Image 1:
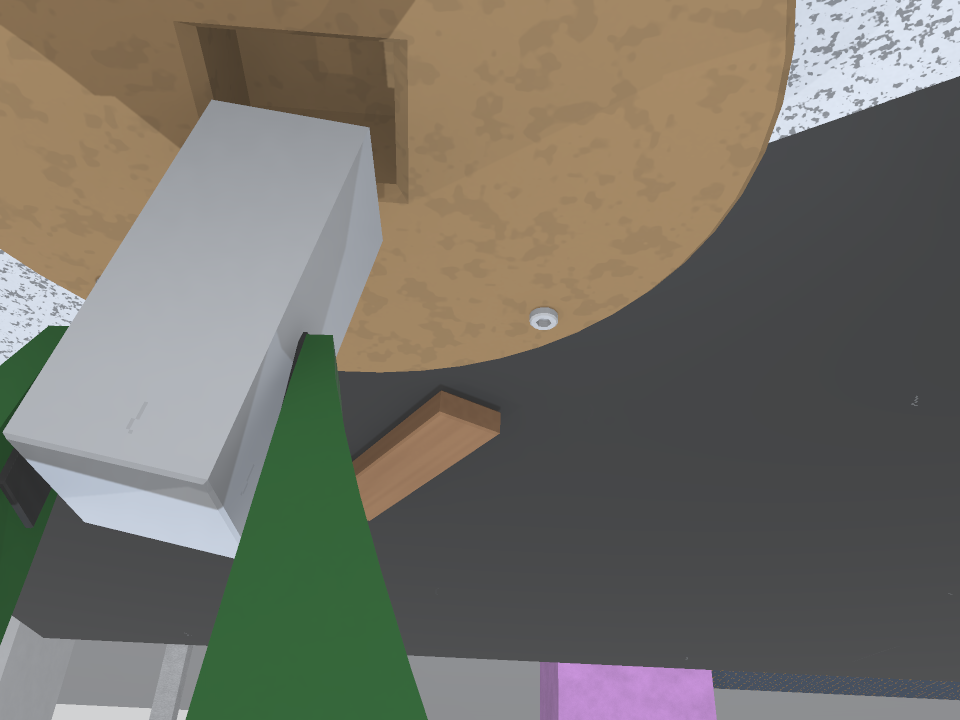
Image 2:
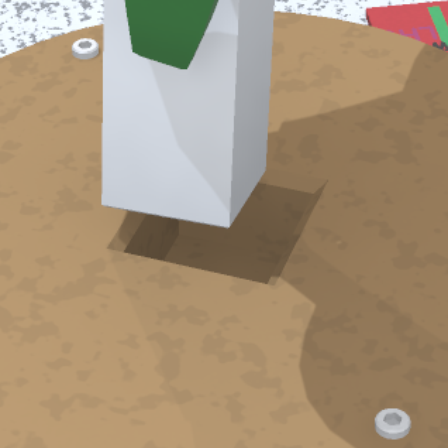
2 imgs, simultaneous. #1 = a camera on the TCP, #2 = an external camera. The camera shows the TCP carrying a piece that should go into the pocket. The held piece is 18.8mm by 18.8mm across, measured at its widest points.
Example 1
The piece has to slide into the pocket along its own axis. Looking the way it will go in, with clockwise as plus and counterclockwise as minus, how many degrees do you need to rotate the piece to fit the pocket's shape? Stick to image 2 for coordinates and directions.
+3°
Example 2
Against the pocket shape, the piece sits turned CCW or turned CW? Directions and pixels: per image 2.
CCW
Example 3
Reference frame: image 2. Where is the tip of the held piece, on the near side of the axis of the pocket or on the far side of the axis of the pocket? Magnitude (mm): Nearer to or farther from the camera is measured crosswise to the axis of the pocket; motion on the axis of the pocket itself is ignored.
2 mm to the far side
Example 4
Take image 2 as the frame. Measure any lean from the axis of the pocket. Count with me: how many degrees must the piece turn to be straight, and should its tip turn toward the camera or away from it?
11 degrees, away from the camera.
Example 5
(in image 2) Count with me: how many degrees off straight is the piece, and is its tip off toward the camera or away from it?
11 degrees, toward the camera.
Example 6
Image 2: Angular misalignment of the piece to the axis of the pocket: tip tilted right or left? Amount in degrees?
3 degrees left
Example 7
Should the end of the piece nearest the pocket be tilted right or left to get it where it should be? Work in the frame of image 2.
right
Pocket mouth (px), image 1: (303, 122)
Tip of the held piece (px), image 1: (303, 172)
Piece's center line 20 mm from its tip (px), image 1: (241, 297)
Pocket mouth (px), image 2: (219, 213)
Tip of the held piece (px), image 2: (185, 189)
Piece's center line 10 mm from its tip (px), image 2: (187, 126)
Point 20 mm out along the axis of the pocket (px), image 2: (216, 100)
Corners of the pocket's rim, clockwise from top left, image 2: (175, 156), (313, 184), (266, 275), (122, 243)
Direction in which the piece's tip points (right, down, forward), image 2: [-0.01, 0.90, 0.44]
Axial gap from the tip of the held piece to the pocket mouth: 3 mm
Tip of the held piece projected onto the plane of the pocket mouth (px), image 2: (185, 206)
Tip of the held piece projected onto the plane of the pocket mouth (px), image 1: (307, 154)
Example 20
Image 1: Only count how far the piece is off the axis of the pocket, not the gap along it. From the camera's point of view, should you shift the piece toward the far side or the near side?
The near side
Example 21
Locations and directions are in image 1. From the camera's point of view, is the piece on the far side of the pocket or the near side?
The far side
